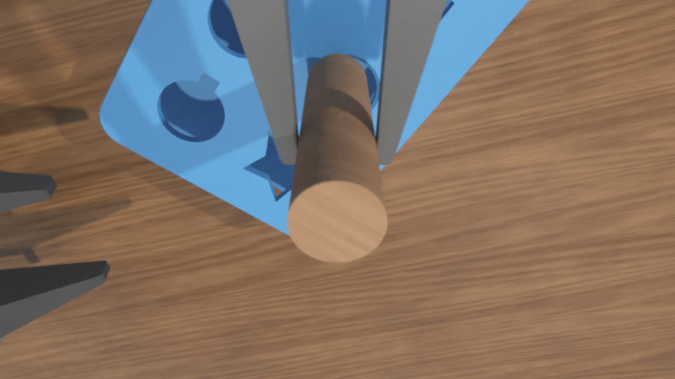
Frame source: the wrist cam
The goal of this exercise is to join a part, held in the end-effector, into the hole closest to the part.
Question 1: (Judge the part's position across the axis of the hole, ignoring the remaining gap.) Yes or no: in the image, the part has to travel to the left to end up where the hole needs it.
No
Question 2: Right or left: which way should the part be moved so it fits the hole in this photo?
right
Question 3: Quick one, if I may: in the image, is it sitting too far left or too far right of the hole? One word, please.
left
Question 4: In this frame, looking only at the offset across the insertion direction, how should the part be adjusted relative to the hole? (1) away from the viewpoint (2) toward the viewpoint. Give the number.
1
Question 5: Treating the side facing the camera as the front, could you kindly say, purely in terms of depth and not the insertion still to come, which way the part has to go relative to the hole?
Toward the back
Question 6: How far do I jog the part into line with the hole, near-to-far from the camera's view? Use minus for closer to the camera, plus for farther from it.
+7 mm
